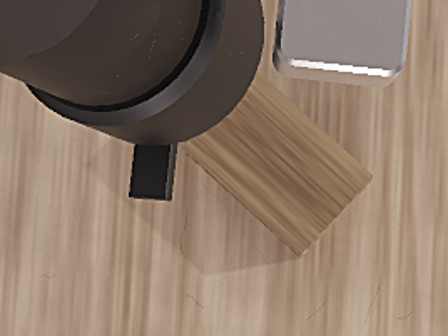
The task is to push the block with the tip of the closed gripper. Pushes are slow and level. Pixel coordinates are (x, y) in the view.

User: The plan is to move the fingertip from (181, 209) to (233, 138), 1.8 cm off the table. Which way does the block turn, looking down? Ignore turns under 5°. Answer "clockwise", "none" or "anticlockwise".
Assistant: clockwise
